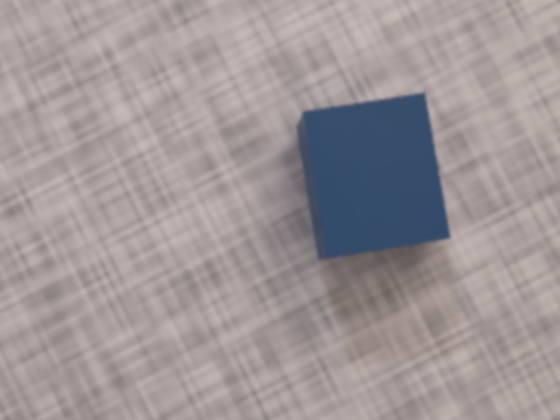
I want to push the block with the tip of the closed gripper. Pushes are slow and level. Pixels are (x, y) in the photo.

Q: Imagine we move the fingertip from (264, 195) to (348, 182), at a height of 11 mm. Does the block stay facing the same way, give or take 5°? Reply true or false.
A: true
